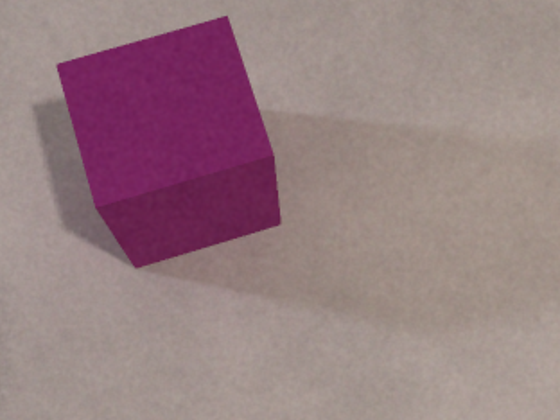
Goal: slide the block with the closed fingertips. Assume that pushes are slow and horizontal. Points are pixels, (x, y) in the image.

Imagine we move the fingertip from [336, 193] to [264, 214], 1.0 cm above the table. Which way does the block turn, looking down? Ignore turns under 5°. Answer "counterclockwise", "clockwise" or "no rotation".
clockwise
